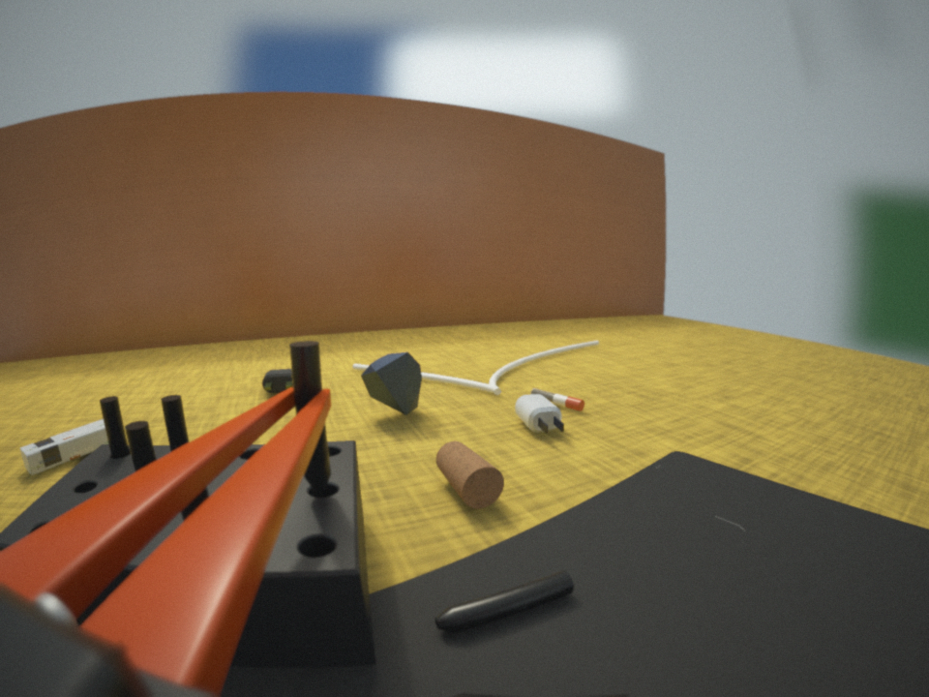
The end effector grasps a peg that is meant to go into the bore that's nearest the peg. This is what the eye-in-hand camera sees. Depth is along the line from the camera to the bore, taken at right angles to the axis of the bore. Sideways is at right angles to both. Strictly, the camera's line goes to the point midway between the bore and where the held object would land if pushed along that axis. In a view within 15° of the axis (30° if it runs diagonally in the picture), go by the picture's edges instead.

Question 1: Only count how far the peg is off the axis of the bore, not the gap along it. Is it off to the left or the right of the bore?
left
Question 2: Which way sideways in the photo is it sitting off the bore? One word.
left
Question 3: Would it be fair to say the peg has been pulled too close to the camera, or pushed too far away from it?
pulled
